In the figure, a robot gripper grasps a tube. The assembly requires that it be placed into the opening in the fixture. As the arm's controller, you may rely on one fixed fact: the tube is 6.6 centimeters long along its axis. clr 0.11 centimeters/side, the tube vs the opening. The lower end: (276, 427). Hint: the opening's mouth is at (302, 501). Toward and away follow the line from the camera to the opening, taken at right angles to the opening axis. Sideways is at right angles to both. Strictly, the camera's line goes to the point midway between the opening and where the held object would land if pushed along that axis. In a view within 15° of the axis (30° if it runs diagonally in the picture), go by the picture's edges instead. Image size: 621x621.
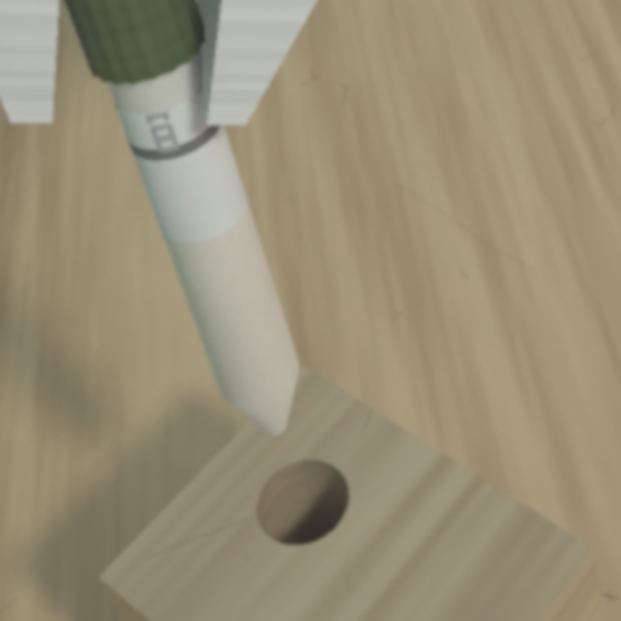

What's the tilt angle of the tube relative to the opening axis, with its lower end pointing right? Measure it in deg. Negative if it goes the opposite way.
0

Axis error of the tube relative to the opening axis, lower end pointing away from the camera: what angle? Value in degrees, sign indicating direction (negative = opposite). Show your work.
If it were straight, the tube would be seen about 38° from end-on
It's seen about 45° from end-on
Its upper end leans 45 - 38 = 7° away from the camera, so its lower end points towards the camera
Final answer: -7

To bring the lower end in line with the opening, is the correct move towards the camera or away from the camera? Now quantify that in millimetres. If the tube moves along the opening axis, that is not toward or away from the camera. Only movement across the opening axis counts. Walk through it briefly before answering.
Lower end at (276, 427), opening at (302, 501)
Gap along the axis ≈ 16.1 mm
Pushed straight in, it lands at (303, 507)
Its miss has a component of 6.1 px towards the camera
Scale that way ≈ 7.09 px/mm
Offset = 6.1 / 7.09 = 0.9 mm
Final answer: Away, 0.9 mm
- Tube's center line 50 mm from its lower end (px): (156, 73)
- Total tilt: 7°
